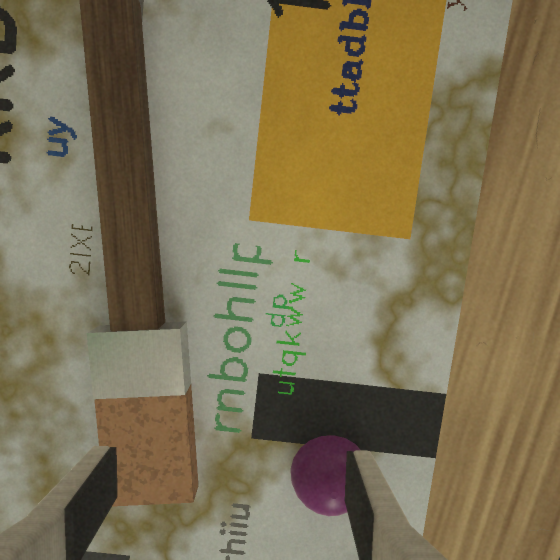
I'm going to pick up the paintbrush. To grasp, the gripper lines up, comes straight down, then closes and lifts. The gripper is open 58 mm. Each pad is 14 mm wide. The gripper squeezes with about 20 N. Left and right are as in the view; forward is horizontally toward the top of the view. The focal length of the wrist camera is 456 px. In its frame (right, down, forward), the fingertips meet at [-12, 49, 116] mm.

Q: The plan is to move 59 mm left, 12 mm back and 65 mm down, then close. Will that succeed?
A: No.

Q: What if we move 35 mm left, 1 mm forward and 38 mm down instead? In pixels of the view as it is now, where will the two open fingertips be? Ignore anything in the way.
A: [52, 409] and [226, 413]

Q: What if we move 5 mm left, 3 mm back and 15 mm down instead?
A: [120, 453] and [321, 457]
